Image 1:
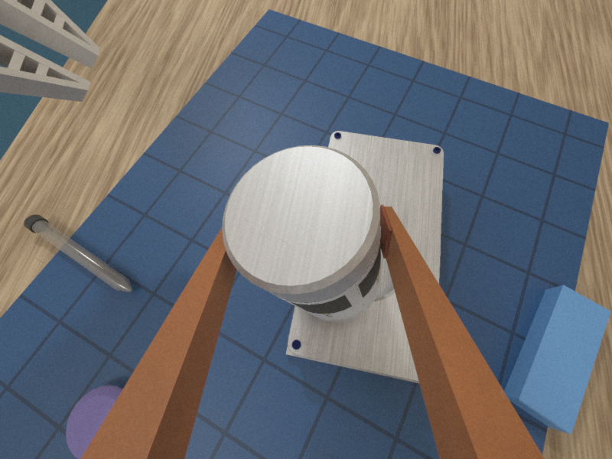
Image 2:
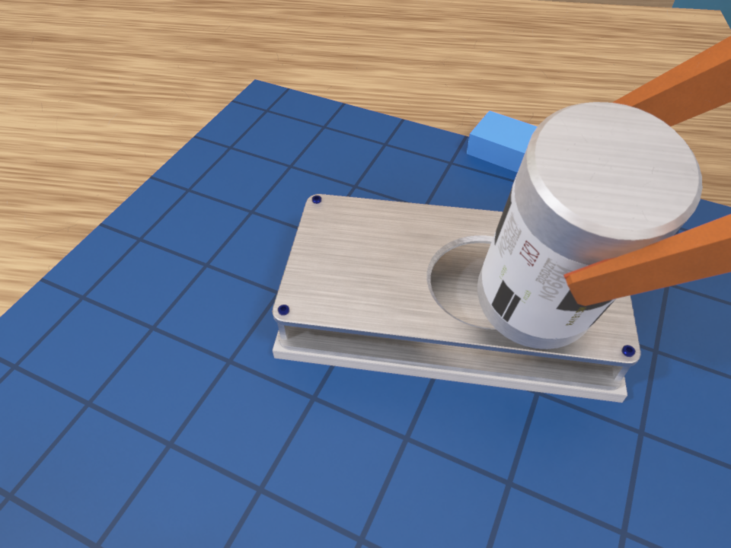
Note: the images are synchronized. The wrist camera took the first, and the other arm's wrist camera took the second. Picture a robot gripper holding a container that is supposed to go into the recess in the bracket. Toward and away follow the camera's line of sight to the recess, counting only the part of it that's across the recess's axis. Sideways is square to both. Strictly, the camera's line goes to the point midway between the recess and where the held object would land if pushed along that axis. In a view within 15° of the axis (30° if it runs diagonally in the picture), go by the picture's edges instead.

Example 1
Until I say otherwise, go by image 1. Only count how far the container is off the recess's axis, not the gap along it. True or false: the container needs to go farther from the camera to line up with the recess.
True

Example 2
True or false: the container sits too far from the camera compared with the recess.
False

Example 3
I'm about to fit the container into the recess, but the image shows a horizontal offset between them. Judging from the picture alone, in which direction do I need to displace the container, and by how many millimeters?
Right, 10.5 mm.

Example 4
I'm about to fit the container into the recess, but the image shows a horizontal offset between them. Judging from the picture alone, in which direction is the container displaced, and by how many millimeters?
Left, 10.5 mm.

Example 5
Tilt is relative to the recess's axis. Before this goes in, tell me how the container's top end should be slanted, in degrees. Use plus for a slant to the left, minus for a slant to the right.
-11°
